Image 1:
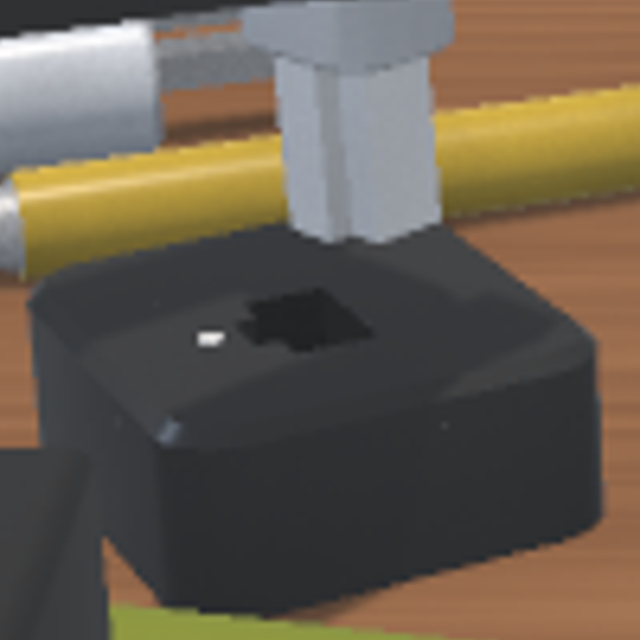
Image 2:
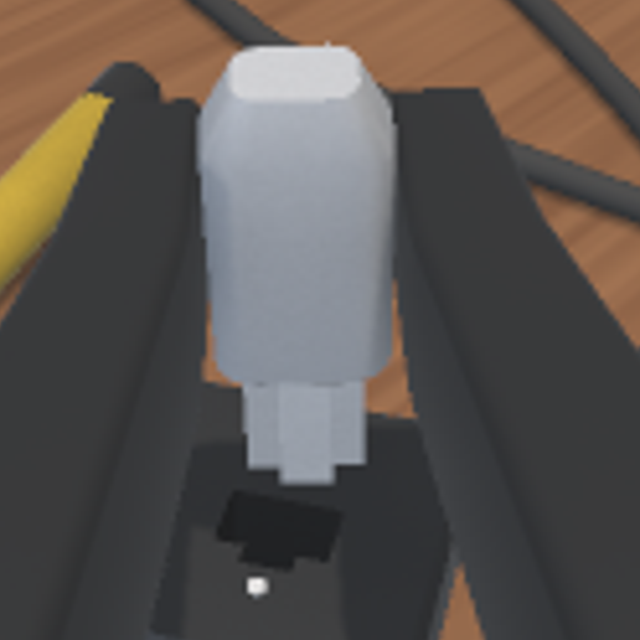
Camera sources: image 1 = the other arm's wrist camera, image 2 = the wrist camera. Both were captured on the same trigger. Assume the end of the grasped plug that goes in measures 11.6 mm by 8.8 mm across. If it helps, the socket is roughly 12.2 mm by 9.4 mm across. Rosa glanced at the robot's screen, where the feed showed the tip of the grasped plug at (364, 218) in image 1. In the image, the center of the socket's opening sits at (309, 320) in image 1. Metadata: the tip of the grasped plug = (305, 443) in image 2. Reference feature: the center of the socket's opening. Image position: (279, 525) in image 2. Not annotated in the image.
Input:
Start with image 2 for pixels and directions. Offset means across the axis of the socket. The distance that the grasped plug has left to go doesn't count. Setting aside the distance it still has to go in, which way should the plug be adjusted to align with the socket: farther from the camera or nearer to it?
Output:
Nearer

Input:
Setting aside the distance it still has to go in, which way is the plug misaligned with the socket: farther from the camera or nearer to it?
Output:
Farther

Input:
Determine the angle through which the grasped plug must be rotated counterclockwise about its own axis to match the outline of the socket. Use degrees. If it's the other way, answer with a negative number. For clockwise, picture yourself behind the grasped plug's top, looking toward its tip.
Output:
-16

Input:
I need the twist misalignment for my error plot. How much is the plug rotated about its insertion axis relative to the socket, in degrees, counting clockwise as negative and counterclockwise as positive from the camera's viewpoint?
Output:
16°

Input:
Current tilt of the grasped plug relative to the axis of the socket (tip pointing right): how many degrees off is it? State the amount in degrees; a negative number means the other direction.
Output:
1

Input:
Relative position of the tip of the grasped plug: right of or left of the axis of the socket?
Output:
right

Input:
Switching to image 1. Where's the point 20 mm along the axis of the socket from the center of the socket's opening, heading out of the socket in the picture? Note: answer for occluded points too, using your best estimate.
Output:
(294, 88)

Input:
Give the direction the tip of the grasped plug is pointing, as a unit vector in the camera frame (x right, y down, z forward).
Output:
[0.06, 0.95, 0.31]

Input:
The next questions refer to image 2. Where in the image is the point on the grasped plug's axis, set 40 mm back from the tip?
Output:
(296, 138)

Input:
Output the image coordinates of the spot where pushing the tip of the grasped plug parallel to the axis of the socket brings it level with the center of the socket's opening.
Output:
(305, 495)

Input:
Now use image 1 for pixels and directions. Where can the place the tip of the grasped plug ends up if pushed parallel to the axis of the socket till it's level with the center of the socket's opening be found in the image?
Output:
(370, 314)

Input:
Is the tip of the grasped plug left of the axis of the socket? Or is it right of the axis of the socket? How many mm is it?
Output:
right, 5 mm

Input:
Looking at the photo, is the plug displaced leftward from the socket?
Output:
No
